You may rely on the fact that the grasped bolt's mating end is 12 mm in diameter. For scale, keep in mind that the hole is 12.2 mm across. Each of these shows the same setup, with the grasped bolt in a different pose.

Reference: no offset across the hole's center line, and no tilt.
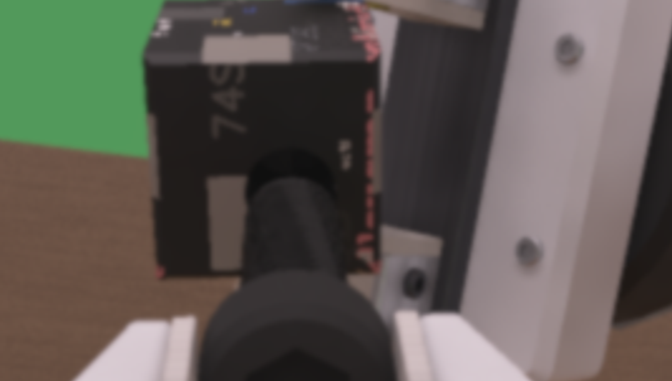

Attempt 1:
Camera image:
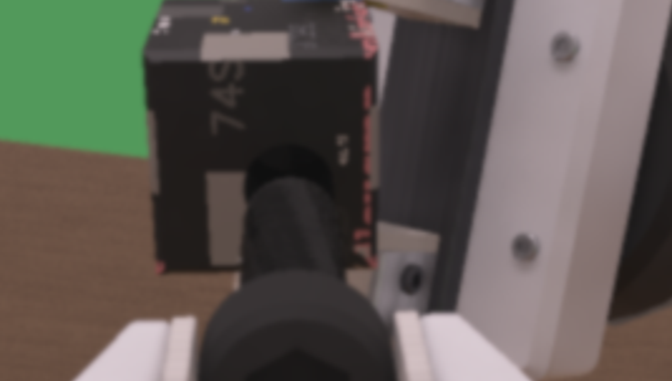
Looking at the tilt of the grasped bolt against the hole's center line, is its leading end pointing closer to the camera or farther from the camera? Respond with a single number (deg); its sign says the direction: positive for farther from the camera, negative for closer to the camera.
0

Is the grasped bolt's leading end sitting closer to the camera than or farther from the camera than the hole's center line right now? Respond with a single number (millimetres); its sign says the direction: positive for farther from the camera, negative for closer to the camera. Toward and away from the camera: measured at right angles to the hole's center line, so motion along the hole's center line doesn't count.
0

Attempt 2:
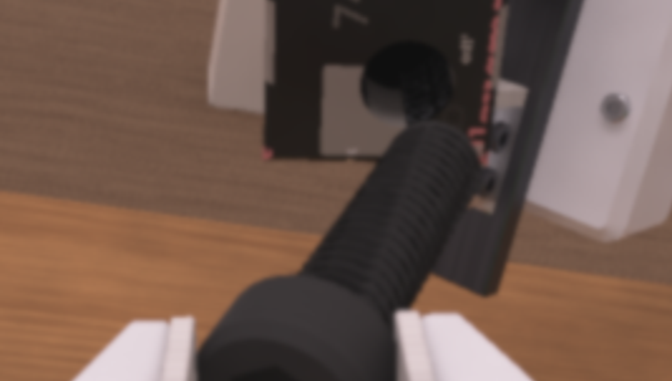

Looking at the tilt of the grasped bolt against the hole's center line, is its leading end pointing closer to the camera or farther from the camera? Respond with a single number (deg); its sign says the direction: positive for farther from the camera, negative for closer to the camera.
5

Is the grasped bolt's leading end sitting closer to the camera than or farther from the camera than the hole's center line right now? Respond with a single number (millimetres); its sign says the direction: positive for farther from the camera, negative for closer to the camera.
2

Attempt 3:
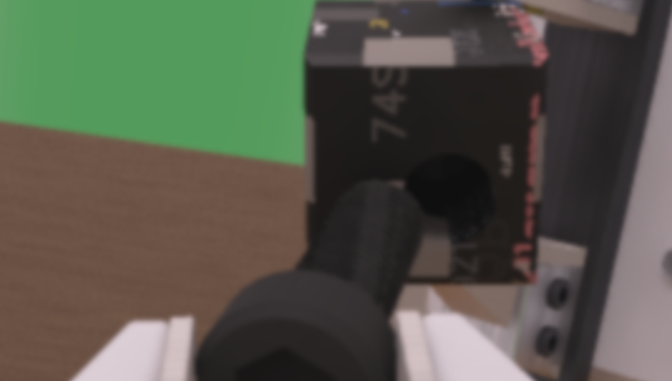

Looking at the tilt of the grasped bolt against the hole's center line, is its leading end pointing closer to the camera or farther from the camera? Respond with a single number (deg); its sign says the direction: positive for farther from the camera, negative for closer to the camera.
1
